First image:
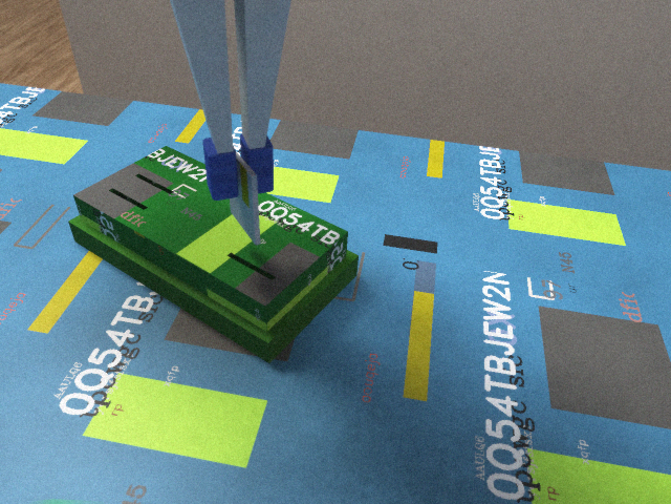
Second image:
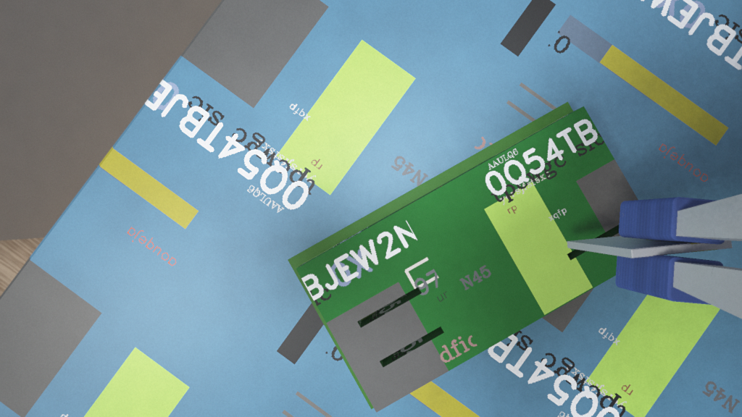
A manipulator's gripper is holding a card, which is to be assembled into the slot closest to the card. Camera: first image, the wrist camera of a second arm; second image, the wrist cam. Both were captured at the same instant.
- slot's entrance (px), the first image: x=251, y=266
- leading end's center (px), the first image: x=245, y=227
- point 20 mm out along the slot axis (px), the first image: x=248, y=228
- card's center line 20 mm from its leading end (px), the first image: x=241, y=186
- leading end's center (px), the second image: x=605, y=240
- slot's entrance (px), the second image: x=598, y=240
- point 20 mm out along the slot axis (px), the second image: x=635, y=243
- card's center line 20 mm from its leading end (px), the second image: x=648, y=245
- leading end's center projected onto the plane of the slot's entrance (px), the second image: x=580, y=238
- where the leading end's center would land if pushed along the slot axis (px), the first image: x=247, y=256
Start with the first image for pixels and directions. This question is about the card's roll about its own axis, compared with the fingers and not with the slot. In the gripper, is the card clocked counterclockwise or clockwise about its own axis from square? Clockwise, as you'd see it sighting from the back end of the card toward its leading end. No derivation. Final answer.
counterclockwise
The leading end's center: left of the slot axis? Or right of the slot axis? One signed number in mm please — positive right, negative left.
-1.2
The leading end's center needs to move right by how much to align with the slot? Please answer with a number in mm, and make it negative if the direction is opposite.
1.2
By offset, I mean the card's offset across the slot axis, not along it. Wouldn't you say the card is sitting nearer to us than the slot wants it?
No
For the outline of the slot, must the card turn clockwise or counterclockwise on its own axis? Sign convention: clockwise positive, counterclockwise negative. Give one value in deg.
-23.9
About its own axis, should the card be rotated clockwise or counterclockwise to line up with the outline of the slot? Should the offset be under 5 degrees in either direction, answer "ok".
counterclockwise
